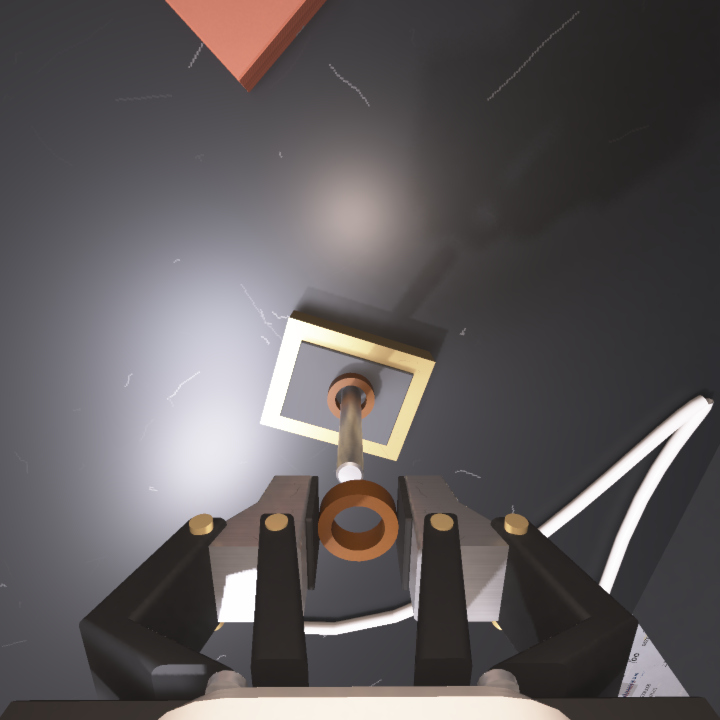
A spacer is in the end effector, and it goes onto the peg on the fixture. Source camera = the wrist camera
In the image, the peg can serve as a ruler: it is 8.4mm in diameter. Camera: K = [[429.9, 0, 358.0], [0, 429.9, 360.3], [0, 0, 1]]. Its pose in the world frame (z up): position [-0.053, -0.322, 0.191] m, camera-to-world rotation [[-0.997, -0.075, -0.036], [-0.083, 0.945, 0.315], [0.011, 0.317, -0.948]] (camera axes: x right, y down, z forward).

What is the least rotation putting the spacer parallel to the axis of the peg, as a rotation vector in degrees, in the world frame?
[0, 0, 0]

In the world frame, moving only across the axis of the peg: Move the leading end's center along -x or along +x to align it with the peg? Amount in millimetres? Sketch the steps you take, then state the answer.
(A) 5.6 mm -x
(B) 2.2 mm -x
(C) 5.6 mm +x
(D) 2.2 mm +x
Move right ≈ -2.2 mm, along [-1.00, -0.08, 0.00]
Move farther from the camera ≈ -0.1 mm, along [-0.08, 1.00, 0.00]
x: -2.2 × -1.0 + -0.1 × -0.08 = 2.2 mm
Answer: D

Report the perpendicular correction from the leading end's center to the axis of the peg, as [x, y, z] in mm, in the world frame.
[2.2, 0.1, 0.0]

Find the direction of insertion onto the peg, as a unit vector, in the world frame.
[0.00, 0.00, -1.00]
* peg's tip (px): [349, 475]
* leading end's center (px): [357, 511]
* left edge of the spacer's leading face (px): [319, 511]
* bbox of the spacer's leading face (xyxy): [319, 478, 395, 542]
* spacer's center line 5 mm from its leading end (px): [358, 524]
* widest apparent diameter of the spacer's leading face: 76 px
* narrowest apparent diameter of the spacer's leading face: 64 px
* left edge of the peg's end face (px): [338, 475]
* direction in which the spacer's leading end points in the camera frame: [-0.01, -0.32, 0.95]
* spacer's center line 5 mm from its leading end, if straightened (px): [358, 524]
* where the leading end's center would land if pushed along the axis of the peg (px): [357, 475]
